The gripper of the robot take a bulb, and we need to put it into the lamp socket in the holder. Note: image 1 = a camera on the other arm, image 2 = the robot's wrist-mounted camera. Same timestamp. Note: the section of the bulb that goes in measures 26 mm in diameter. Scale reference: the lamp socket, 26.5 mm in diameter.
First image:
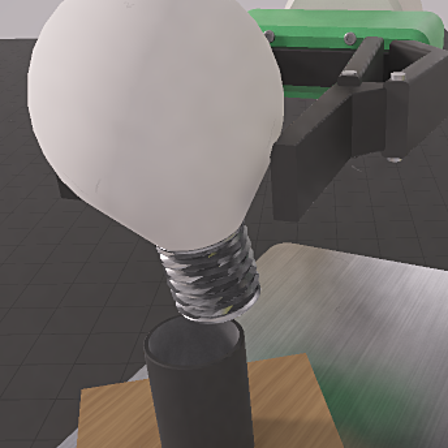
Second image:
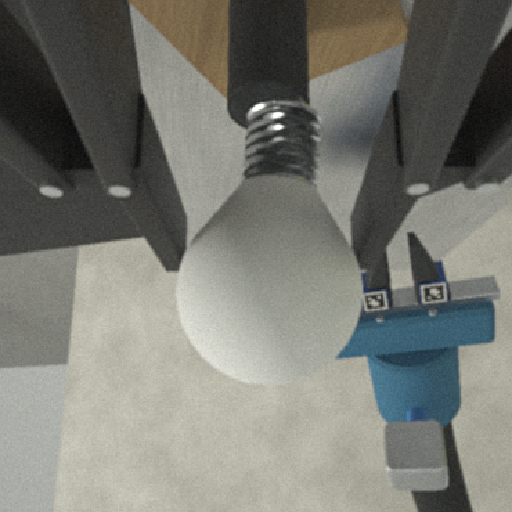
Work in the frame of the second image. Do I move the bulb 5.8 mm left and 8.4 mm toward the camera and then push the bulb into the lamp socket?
No. That move goes the wrong way. Swing the bulb's back end 6 degrees right and 8 degrees toward the camera, pivoting on its leading end. Move the bulb 5.8 mm left and 8.4 mm away from the camera. Then slide it straight in.
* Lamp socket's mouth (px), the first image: (194, 337)
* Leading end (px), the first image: (219, 297)
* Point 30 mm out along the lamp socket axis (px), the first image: (181, 247)
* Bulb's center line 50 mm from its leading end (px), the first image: (172, 142)
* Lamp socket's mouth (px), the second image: (268, 109)
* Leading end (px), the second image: (285, 117)
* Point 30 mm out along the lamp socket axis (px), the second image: (268, 184)
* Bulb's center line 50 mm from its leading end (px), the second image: (272, 262)
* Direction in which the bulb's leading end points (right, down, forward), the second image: [0.09, -0.99, 0.11]
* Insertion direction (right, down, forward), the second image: [0.00, -0.97, 0.26]
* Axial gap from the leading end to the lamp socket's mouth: 9.6 mm
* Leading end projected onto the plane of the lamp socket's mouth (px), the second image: (284, 92)
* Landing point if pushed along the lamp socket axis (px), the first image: (222, 325)

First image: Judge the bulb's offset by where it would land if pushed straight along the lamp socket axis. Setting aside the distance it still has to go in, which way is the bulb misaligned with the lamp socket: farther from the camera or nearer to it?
Farther

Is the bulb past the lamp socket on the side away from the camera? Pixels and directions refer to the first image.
Yes
